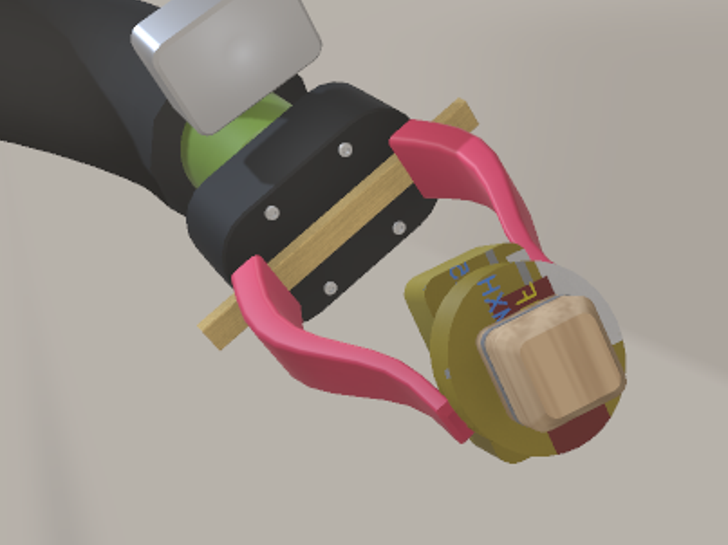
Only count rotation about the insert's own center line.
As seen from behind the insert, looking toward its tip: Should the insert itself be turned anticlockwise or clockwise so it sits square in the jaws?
clockwise
